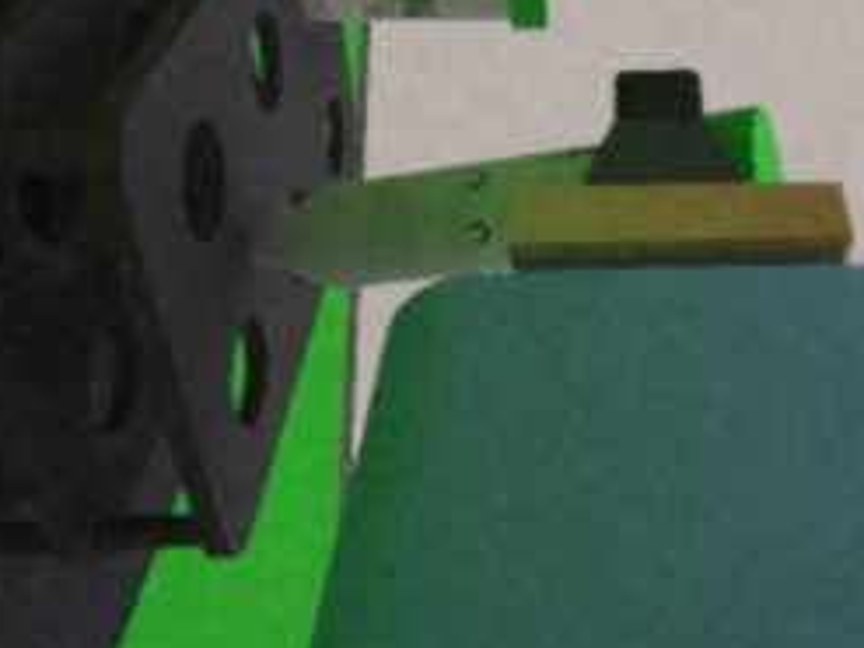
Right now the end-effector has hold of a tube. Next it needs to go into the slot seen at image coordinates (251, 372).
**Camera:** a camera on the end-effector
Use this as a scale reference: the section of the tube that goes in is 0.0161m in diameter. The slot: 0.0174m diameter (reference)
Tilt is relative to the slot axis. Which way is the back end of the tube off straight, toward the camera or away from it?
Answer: Toward the camera, by 22°.
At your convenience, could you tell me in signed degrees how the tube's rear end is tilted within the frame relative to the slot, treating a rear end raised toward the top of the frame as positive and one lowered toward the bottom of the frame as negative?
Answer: +4°
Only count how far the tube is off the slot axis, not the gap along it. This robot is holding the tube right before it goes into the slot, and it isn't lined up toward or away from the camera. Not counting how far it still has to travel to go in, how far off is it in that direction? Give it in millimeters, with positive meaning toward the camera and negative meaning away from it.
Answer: +3 mm
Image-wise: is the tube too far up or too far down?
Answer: Too far up
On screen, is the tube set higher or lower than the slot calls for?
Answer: higher
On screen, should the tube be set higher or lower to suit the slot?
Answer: lower
